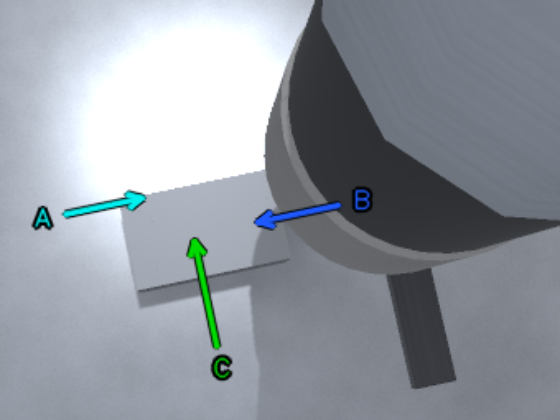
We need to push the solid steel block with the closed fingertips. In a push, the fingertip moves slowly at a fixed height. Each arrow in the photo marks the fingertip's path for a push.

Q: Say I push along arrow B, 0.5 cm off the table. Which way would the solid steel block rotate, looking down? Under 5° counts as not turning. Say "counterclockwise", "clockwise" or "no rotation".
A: no rotation
